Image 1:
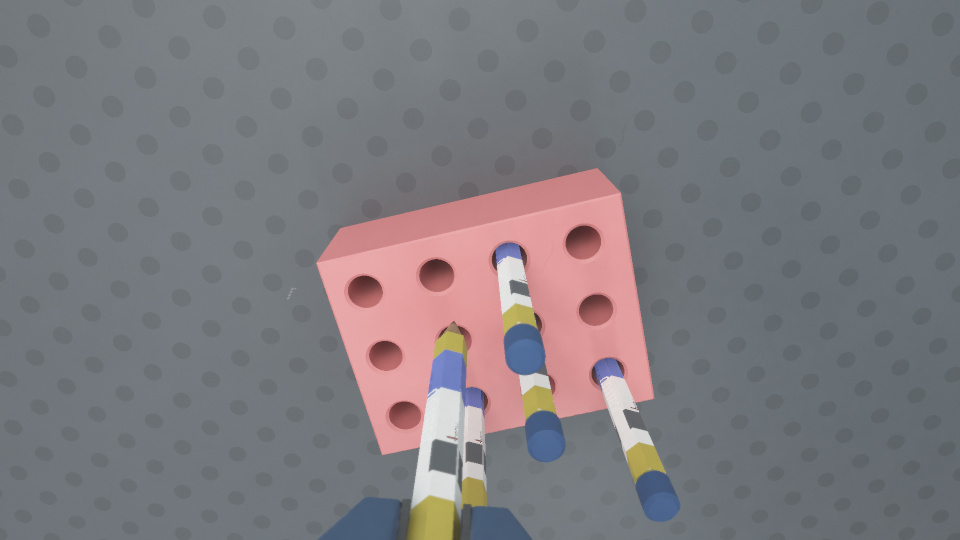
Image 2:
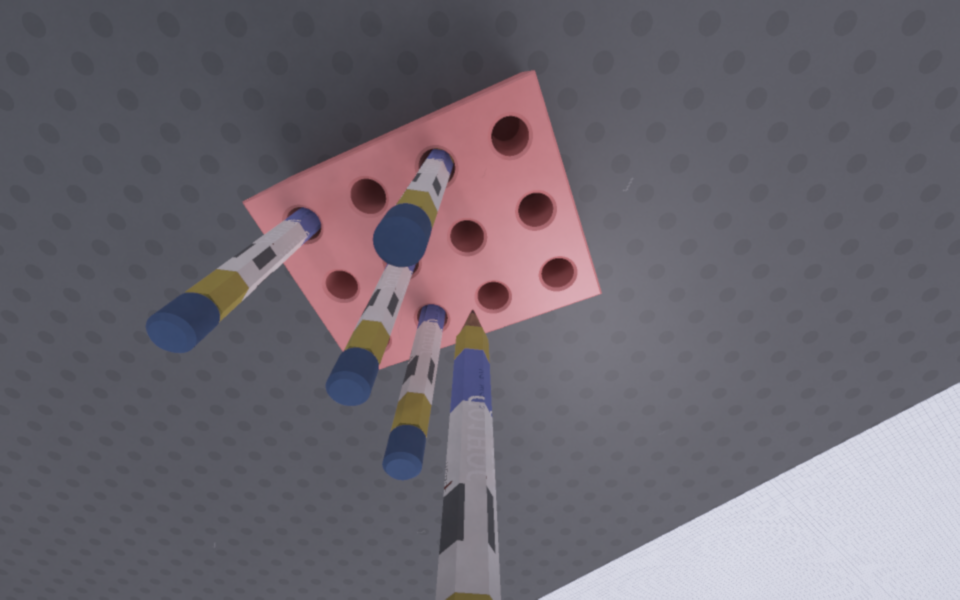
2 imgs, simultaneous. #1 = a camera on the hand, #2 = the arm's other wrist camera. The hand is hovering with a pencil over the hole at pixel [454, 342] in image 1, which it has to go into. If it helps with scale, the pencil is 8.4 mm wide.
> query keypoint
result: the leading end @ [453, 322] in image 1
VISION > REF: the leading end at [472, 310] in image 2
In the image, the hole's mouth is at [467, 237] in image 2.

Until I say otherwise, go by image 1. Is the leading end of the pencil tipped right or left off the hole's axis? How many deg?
1° right
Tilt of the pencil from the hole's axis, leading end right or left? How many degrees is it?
1° right
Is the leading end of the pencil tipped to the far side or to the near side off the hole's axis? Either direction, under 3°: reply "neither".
neither
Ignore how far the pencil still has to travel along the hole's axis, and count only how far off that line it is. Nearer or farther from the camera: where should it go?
farther
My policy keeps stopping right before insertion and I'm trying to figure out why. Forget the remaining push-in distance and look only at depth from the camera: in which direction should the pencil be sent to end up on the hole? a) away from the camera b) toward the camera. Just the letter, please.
a
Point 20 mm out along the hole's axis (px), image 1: [452, 374]
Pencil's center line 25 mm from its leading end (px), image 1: [449, 366]
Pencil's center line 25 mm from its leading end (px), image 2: [471, 364]
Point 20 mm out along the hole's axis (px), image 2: [464, 262]
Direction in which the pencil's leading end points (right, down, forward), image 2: [-0.01, -0.47, 0.88]
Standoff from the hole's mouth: 0.0187 m
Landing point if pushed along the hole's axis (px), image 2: [473, 282]
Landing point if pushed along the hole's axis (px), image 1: [455, 296]
